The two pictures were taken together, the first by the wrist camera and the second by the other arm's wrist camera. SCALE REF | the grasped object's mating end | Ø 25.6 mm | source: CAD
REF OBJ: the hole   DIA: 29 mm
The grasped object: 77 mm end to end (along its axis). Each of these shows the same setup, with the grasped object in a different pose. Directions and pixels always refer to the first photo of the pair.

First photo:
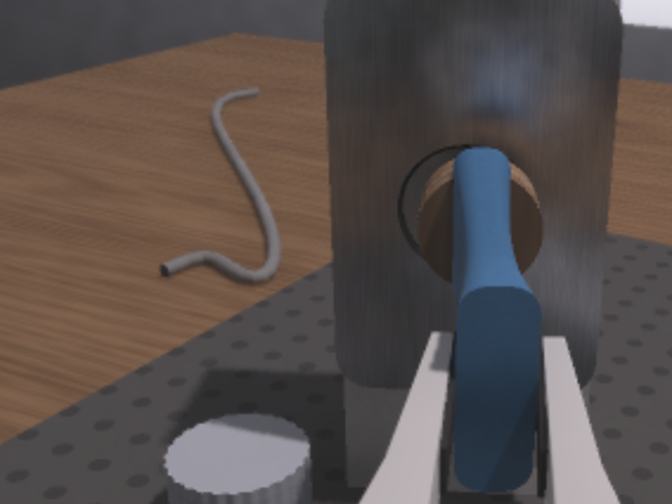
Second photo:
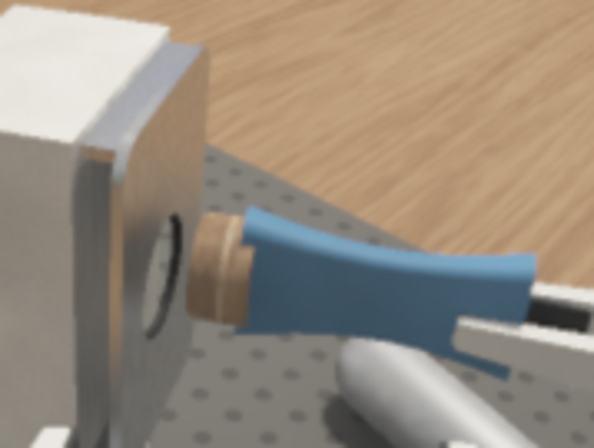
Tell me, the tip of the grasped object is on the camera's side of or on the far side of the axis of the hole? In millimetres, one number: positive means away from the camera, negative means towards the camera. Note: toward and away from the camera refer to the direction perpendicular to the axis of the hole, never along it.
-4
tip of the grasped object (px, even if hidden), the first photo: [478, 209]
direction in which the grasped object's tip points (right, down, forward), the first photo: [-0.04, -0.39, 0.92]

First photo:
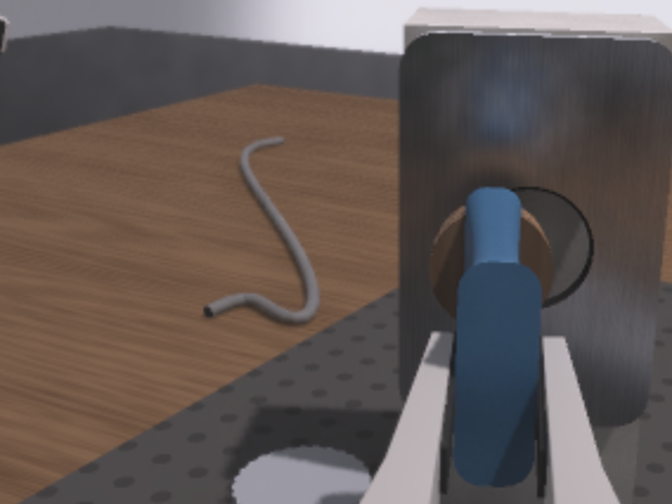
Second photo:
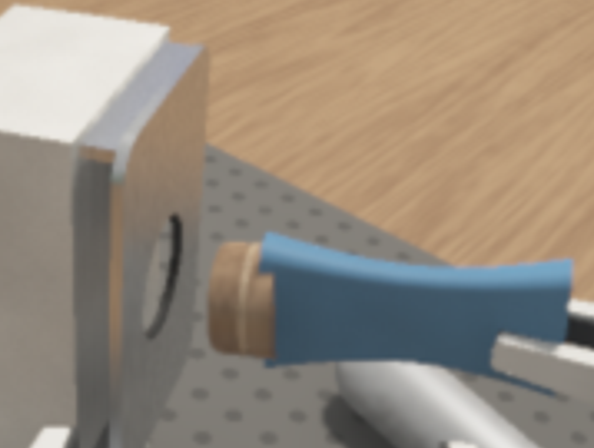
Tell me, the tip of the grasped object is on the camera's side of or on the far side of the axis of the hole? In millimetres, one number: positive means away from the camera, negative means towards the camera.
-4
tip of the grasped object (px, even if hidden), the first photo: [490, 255]
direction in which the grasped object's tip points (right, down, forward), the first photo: [-0.01, -0.23, 0.97]
